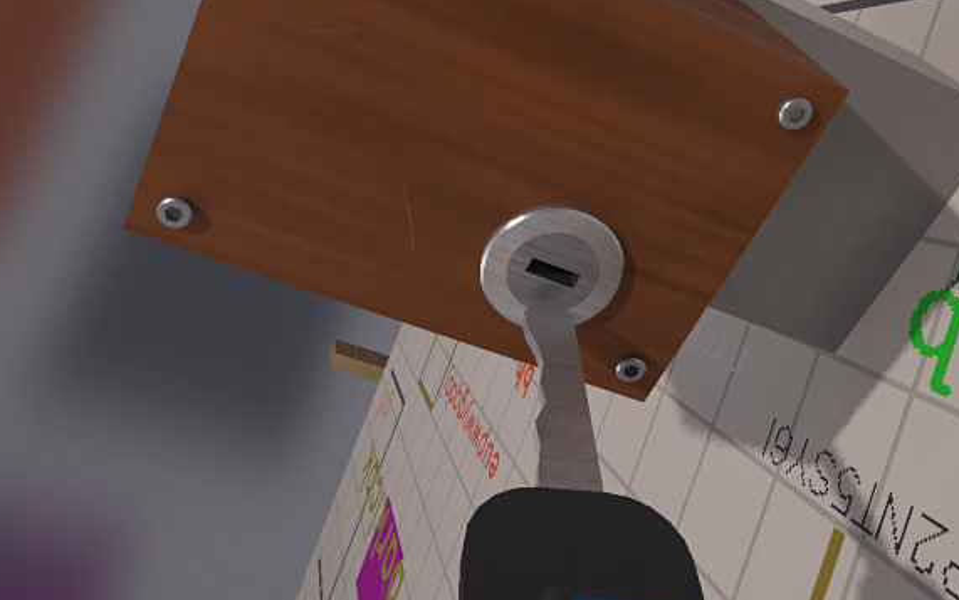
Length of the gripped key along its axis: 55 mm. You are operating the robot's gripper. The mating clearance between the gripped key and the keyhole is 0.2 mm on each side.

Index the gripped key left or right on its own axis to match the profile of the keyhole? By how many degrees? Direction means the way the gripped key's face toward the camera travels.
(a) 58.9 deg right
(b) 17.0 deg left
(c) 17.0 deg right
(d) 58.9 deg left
c
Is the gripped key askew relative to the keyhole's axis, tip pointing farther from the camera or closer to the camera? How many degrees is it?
farther, 0.4 deg
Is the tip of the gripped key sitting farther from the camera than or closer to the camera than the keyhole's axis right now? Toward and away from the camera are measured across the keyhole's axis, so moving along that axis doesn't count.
farther
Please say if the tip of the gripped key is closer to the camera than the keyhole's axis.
no
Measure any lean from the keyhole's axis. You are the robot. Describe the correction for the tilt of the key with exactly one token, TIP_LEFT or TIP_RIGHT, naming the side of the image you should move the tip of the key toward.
TIP_LEFT
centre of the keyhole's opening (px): (553, 273)
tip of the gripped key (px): (544, 306)
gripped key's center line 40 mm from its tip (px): (577, 561)
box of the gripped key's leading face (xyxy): [535, 300, 553, 313]
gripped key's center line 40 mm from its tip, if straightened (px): (591, 561)
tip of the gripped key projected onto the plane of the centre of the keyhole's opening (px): (543, 299)
